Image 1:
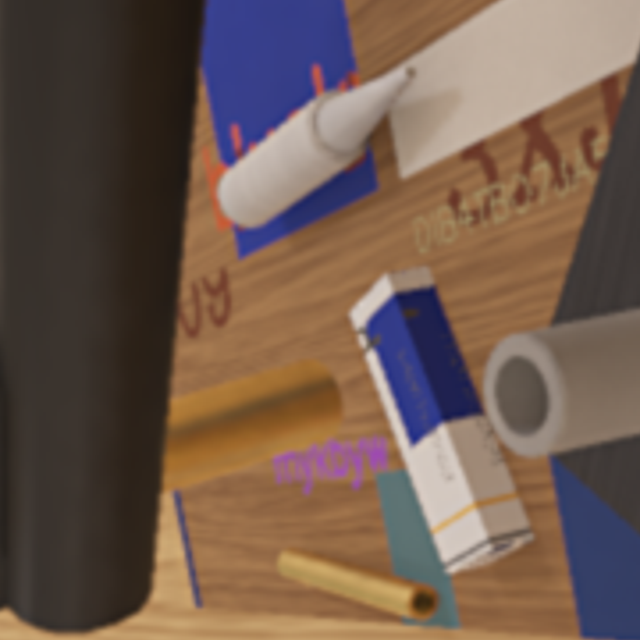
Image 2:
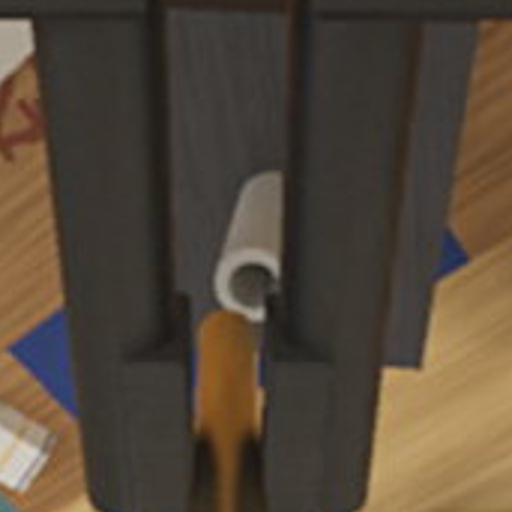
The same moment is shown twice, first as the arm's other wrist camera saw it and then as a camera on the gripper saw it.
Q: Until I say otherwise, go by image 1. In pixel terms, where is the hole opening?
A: (521, 396)

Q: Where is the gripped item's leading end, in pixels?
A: (315, 399)

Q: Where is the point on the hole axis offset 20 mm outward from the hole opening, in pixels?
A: (357, 432)

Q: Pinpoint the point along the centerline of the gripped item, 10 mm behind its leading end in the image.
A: (233, 425)

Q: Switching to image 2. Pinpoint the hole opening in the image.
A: (253, 286)

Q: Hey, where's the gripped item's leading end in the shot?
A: (227, 334)

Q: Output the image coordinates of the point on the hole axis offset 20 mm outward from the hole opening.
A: (239, 344)

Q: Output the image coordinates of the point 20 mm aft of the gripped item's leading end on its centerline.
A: (227, 409)

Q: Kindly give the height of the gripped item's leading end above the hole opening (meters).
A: 0.0249

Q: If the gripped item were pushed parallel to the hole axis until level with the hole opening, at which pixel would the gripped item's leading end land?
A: (246, 262)

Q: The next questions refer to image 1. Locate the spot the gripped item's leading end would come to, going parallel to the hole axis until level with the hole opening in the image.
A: (524, 356)

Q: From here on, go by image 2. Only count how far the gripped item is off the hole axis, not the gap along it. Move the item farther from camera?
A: Yes

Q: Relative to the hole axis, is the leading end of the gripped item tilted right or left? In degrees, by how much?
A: 7 degrees left
